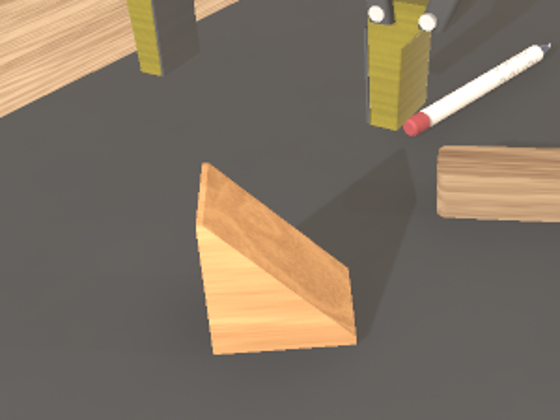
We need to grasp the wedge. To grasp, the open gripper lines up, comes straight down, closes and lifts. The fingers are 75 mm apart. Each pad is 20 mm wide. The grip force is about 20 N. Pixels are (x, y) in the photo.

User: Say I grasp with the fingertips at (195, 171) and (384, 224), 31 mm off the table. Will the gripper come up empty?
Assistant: Yes
